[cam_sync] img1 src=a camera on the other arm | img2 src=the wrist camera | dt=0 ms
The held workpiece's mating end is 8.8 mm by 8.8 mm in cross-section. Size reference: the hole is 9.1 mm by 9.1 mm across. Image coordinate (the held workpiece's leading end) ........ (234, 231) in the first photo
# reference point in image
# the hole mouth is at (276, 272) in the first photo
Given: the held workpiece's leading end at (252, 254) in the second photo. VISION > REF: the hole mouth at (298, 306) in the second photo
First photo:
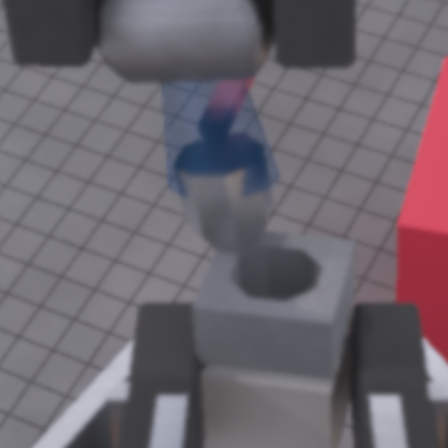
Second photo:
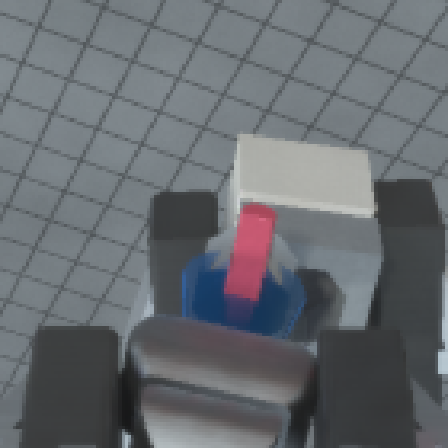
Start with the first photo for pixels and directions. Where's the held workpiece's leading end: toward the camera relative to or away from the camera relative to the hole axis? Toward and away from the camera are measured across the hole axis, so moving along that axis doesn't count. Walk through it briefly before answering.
The first photo: tip at (234, 231), hole at (276, 272)
The second photo: tip at (252, 254), hole at (298, 306)
Let g be the gap along the axis, d the offset away from the first photo's camera, and s the offset to the right in the first photo
s ≈ -4.2 mm
In the first photo it looks 4.5 mm out along the axis: 0.8 g + 0.6 d + 0.01 s = 4.5
In the second photo it looks -5.4 mm out along the axis: 0.54 g - 0.84 d = -5.4
Solving: g = 0.6 mm, d = 6.8 mm
Final answer: Away
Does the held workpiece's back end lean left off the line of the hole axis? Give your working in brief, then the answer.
Tip at (234, 231)
20 mm back along its center line: (197, 59)
If it were straight, that would be at (225, 60)
The difference has a component of 27.7 px left
At about 10.36 px/mm, that's 27.7 / 10.36 = 2.7 mm
Its back end leans asin(2.7 / 20) = 8° that way, so its tip points right
Final answer: Yes
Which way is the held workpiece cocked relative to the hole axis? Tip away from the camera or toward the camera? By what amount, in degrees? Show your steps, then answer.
If it were straight, the held workpiece would be seen about 55° from end-on
It's seen about 57° from end-on
Its back end leans 57 - 55 = 2° away from the camera, so its tip points toward the camera
Final answer: Toward, 2°
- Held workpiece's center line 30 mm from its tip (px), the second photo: (208, 429)
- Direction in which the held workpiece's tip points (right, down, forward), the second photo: [0.16, -0.57, 0.81]
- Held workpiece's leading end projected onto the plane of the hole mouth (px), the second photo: (252, 251)
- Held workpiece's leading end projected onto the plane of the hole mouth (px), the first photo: (234, 236)
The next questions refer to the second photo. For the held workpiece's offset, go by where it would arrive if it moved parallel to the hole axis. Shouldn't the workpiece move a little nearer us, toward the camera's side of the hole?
No
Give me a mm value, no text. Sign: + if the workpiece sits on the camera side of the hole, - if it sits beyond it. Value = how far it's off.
6.7
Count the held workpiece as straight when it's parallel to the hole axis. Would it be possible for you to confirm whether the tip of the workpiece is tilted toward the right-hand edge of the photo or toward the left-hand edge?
It is tilted toward the right-hand edge.
